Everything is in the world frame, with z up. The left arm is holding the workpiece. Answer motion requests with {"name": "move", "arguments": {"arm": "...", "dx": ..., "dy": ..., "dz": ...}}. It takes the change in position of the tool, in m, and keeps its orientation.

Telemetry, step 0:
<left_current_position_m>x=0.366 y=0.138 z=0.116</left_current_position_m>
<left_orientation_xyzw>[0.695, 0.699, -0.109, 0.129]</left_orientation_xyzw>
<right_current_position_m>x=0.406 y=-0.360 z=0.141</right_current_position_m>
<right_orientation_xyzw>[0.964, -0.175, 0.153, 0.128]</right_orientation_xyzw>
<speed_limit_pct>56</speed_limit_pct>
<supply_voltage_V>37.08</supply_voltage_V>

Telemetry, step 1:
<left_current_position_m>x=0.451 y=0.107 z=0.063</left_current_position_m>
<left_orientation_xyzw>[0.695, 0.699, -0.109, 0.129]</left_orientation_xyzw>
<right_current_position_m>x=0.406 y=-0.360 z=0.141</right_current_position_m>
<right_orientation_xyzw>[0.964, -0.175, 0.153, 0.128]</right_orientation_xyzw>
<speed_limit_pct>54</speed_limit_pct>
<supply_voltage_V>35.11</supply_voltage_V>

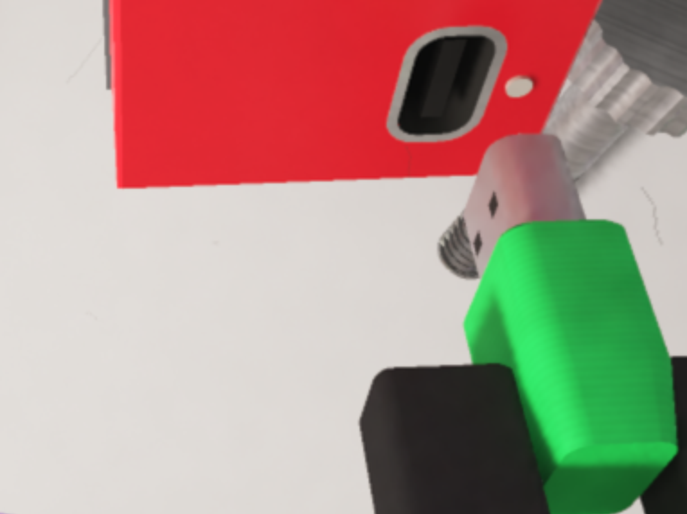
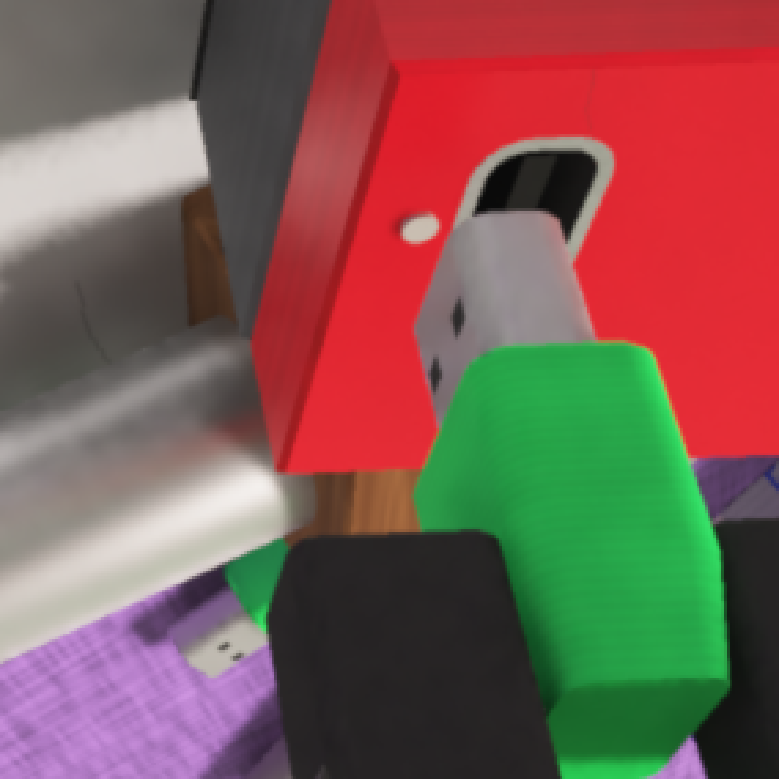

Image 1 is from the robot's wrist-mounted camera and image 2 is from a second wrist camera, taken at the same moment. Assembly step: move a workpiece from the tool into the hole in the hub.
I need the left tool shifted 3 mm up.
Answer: {"name": "move", "arguments": {"arm": "left", "dx": 0.000, "dy": 0.000, "dz": 0.003}}
